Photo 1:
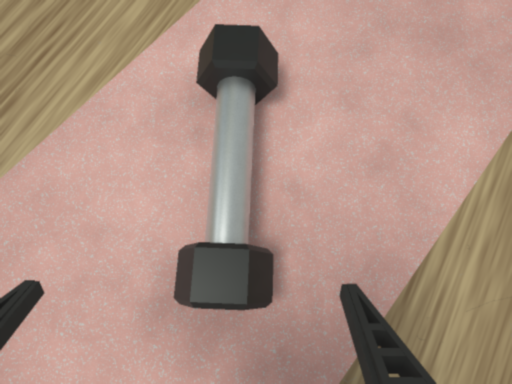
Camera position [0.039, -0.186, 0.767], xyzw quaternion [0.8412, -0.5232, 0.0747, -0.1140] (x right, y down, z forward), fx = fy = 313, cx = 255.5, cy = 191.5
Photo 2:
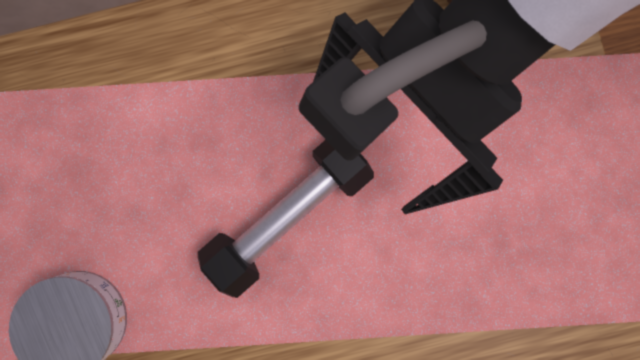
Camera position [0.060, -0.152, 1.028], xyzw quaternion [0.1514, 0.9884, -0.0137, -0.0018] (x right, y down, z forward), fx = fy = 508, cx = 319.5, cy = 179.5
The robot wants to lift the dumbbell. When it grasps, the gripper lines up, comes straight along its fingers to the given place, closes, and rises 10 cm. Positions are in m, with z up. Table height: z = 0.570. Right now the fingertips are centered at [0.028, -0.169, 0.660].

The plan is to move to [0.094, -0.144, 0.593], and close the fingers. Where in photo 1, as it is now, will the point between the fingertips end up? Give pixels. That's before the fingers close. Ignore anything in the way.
[231, 161]

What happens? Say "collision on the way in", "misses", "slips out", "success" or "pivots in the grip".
success
